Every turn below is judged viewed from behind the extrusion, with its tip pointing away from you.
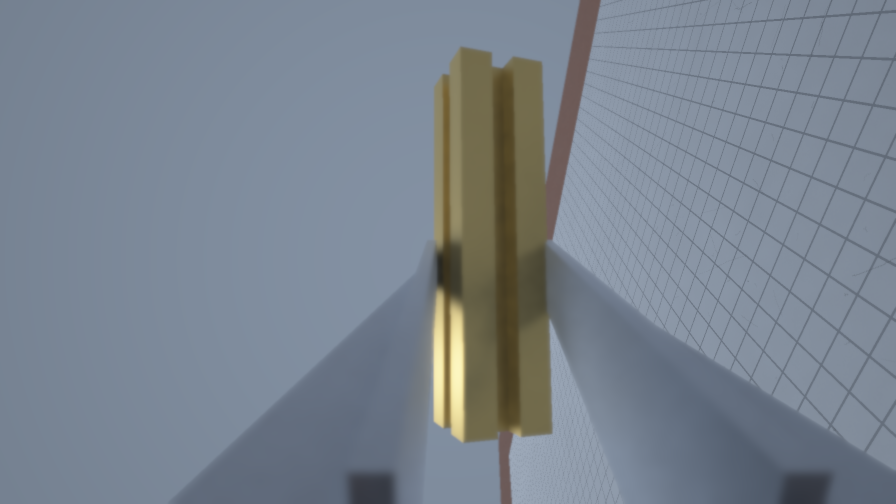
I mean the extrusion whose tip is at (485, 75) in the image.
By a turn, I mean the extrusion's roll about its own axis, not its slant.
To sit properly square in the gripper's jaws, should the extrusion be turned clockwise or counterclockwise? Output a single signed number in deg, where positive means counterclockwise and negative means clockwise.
19.0
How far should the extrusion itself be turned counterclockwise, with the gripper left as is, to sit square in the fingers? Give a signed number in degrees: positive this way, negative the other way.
19.0
